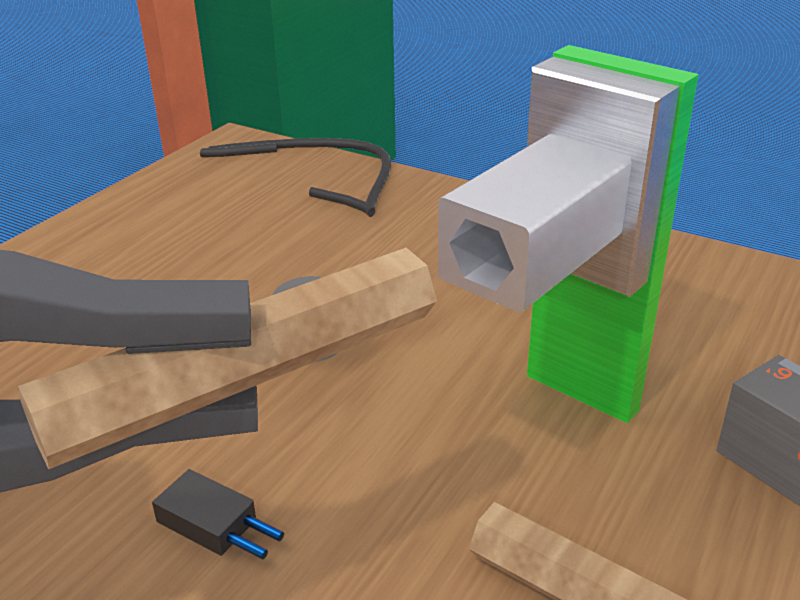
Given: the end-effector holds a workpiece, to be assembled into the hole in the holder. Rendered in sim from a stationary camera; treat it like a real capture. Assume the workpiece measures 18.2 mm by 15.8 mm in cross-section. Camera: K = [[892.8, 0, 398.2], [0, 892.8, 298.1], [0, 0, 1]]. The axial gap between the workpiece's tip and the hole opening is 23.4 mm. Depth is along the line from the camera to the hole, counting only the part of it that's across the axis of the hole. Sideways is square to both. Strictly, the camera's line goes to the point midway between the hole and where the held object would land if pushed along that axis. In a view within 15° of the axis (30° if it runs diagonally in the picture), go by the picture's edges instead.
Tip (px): (415, 282)
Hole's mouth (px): (480, 255)
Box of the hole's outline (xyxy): [450, 220, 512, 289]
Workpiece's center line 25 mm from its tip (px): (328, 315)
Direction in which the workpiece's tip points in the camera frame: [0.83, -0.32, 0.45]
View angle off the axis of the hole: 45°
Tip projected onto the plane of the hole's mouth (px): (471, 245)
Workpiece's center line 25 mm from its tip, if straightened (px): (347, 328)

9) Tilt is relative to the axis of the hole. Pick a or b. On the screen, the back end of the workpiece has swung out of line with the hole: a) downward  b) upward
b

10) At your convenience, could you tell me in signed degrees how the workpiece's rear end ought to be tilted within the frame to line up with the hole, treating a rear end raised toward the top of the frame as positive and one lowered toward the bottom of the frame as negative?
-11°

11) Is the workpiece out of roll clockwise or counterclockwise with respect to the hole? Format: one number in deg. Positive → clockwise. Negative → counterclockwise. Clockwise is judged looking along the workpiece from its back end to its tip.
+4

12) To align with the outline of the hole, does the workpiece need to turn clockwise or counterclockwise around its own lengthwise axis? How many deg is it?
4° counterclockwise

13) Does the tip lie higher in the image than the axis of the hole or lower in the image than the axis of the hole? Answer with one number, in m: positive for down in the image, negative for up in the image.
-0.003

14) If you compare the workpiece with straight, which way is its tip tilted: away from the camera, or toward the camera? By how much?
Toward the camera, 11 degrees
